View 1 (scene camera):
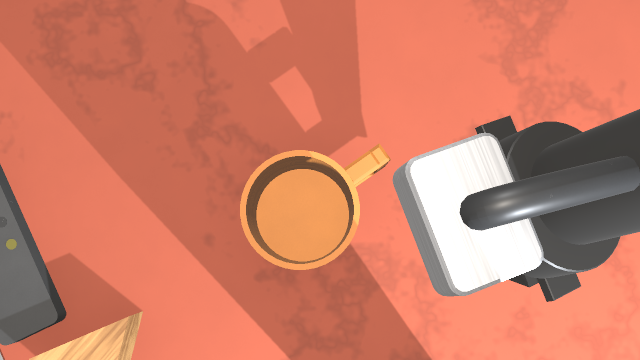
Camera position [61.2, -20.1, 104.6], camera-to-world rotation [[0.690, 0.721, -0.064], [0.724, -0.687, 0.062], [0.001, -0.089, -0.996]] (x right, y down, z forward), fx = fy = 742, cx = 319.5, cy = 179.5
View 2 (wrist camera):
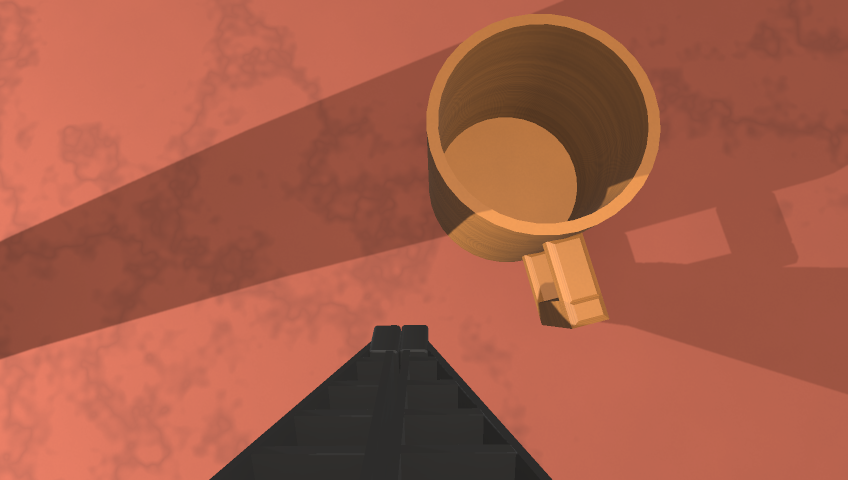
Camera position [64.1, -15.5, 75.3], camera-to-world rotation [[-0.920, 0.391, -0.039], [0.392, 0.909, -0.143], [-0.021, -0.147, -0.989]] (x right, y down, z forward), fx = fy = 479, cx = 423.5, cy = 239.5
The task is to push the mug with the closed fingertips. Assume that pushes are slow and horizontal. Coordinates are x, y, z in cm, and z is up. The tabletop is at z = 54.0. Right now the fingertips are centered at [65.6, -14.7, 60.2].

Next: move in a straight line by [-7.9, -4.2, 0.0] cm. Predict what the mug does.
It slides, and turns counterclockwise by about 25° (seen from above).

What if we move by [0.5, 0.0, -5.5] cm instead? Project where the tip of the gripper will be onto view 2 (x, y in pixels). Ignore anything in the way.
[400, 346]
